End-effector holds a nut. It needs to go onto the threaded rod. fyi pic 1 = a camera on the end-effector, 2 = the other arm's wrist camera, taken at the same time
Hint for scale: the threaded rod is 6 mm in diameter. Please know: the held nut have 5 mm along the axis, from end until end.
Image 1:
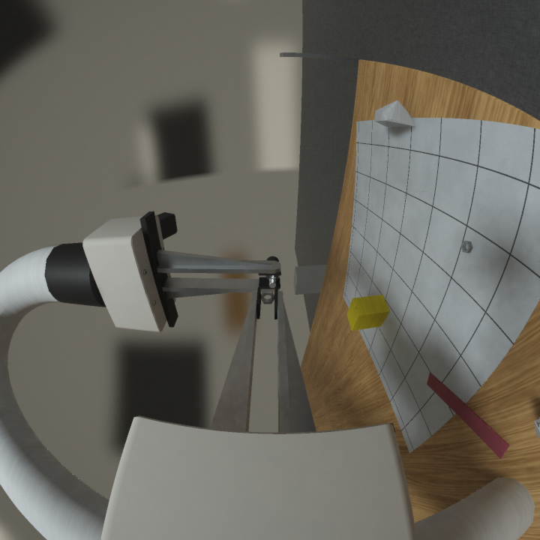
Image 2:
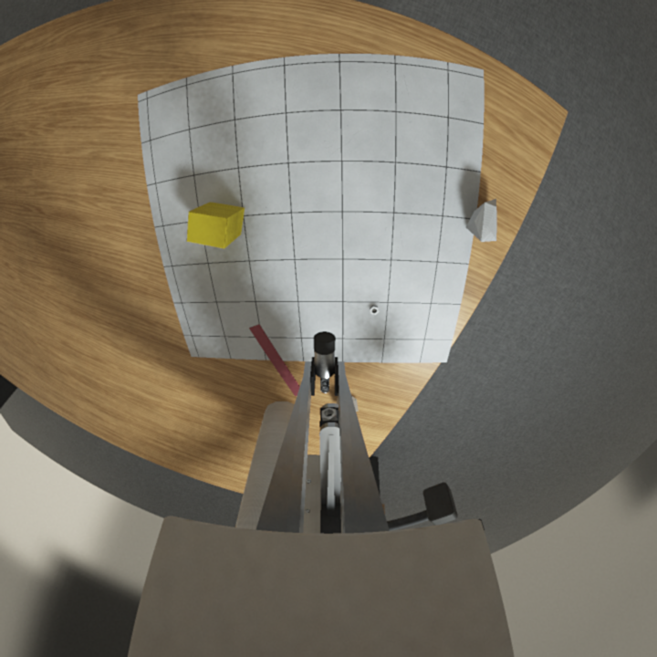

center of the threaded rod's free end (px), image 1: [272, 285]
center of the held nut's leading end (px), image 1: [267, 295]
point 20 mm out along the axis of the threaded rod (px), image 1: [272, 300]
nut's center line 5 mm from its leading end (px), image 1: [267, 298]
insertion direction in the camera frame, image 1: [0.01, -0.53, 0.85]
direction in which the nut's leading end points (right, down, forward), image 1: [-0.04, -0.39, 0.92]
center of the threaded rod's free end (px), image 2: [324, 390]
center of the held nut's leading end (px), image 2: [328, 412]
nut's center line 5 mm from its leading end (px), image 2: [329, 417]
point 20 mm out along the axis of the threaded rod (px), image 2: [325, 411]
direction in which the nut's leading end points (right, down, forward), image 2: [-0.16, -0.83, -0.53]
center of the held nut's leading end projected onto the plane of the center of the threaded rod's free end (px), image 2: [328, 394]
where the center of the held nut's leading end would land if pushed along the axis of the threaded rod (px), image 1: [268, 283]
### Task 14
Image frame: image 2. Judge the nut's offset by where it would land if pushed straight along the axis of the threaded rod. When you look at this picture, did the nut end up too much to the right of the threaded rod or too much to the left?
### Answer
right
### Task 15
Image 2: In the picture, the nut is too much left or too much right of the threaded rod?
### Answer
Too much right
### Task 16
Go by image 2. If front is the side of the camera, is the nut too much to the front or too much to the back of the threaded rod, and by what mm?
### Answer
Too much to the front, 4 mm.
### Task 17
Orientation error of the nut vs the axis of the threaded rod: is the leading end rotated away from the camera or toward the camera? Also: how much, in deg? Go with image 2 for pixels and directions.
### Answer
3 degrees toward
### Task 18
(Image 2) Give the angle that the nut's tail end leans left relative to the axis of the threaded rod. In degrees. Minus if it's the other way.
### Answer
-9
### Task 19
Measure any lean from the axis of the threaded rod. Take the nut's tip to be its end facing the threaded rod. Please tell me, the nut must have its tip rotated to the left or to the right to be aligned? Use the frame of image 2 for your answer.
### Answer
To the right.
